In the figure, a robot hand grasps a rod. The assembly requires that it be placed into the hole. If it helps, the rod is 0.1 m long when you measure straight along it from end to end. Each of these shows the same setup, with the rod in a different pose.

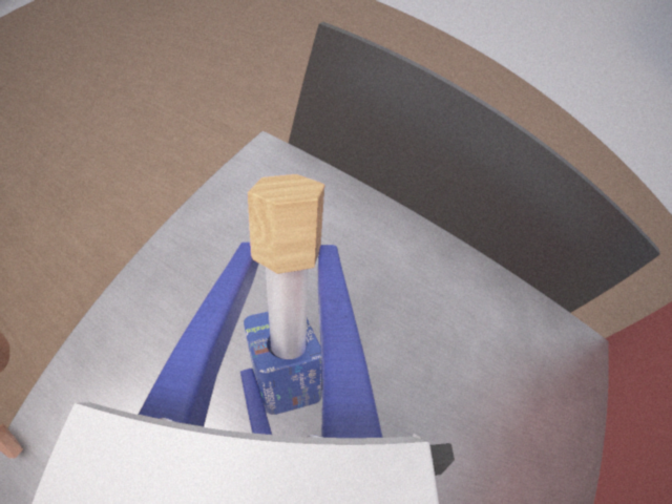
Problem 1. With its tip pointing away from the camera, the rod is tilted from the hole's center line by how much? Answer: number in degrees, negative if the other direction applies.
-0.3
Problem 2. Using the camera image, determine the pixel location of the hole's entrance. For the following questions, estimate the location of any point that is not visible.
[286, 342]
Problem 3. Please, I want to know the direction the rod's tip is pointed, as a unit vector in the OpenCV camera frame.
[-0.07, 0.83, 0.55]

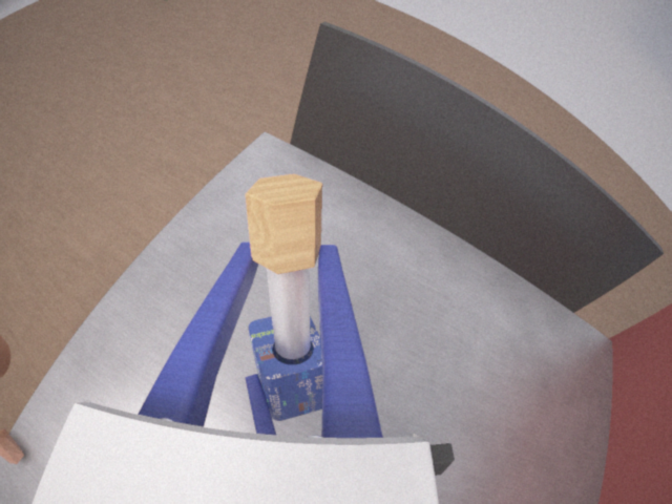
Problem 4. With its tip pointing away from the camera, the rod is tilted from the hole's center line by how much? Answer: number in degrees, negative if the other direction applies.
0.0
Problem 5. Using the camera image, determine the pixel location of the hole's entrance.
[292, 348]
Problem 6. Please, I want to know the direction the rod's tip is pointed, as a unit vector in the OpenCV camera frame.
[-0.03, 0.83, 0.56]

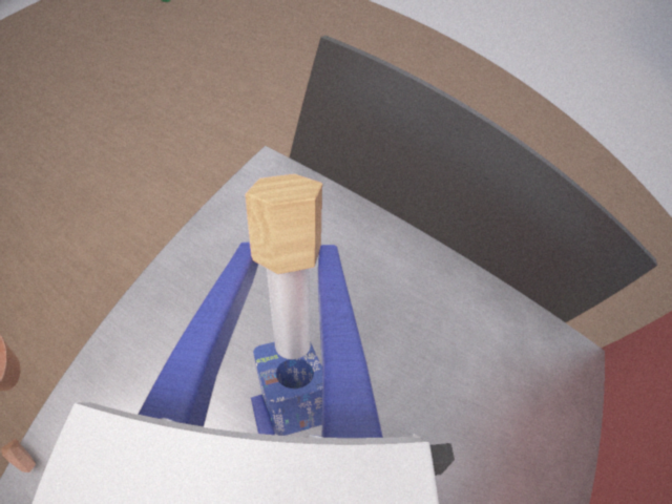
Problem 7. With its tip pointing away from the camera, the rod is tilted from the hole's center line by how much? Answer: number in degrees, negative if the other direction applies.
0.0
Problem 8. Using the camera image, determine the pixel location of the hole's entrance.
[294, 373]
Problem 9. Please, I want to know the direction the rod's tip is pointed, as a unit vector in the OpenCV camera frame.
[-0.03, 0.83, 0.56]

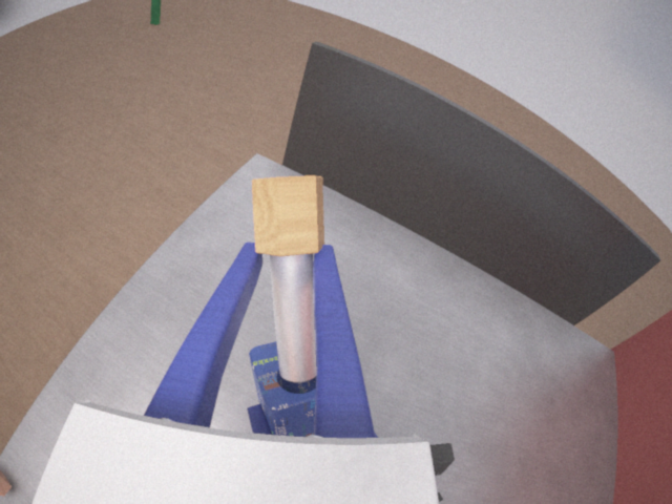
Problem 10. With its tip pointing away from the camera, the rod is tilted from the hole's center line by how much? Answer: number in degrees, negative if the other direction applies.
-18.5
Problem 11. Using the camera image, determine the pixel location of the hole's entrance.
[299, 375]
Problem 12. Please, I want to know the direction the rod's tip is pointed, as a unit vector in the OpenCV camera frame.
[0.03, 0.98, 0.20]

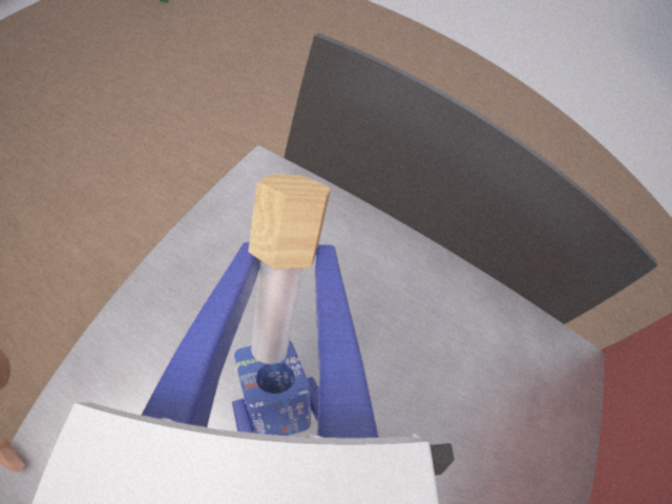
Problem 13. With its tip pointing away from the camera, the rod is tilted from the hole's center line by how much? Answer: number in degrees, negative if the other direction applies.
-3.3
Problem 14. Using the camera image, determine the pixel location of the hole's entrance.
[275, 377]
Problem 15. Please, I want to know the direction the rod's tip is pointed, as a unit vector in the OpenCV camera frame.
[-0.21, 0.86, 0.46]

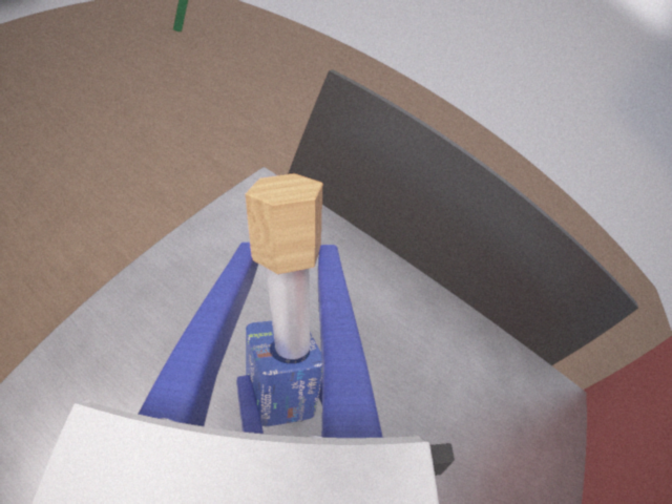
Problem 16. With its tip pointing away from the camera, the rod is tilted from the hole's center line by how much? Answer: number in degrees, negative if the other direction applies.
9.2
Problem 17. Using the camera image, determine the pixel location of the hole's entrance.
[289, 349]
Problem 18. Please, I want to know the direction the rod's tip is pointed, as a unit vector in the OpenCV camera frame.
[-0.03, 0.83, 0.56]

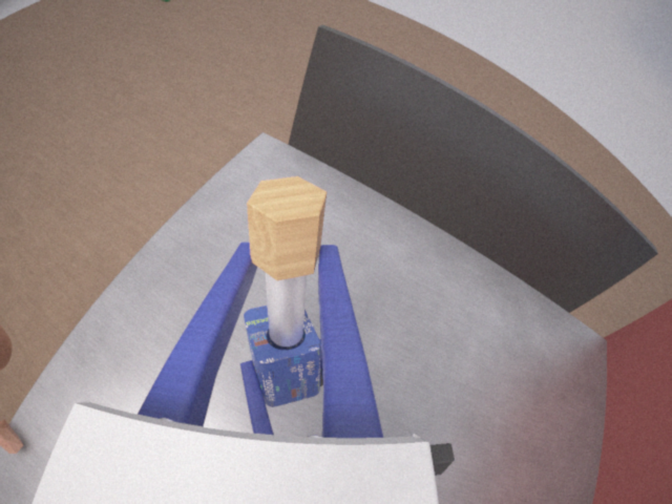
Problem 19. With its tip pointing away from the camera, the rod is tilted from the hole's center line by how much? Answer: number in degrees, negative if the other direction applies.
10.4
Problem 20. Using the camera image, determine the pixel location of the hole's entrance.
[285, 335]
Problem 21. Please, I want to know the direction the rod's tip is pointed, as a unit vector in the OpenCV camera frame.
[-0.10, 0.72, 0.69]

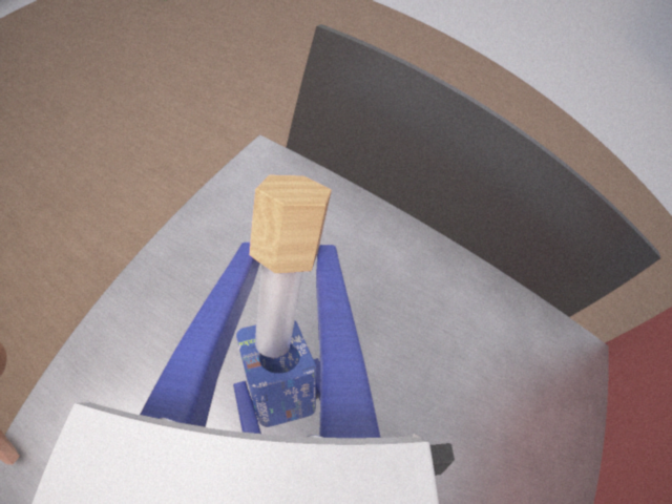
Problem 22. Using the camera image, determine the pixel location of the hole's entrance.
[279, 356]
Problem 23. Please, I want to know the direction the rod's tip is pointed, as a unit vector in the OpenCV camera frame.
[-0.19, 0.81, 0.55]
